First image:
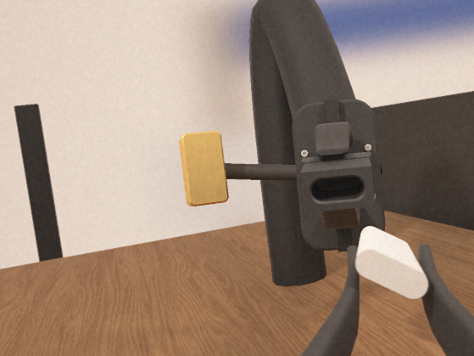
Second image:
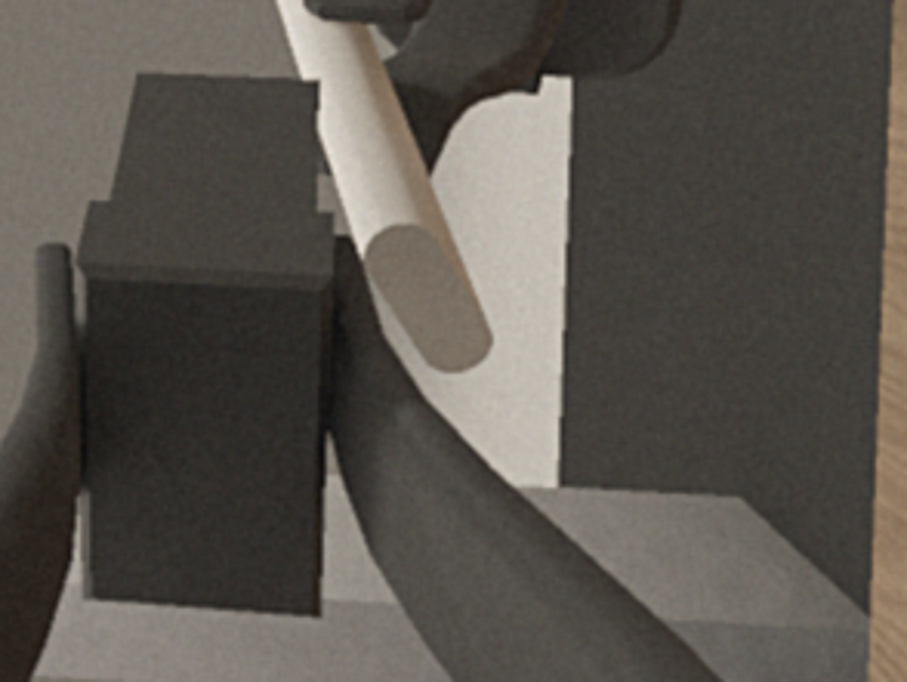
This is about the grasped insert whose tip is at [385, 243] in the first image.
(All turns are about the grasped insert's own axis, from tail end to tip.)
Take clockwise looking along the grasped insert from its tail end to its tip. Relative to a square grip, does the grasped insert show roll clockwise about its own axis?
Yes
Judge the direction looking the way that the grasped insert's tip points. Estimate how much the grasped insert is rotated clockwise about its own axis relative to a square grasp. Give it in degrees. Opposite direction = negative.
26
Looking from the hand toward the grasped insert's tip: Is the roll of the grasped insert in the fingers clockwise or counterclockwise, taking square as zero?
Clockwise
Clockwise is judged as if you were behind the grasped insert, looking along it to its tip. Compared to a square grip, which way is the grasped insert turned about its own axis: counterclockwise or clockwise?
Clockwise
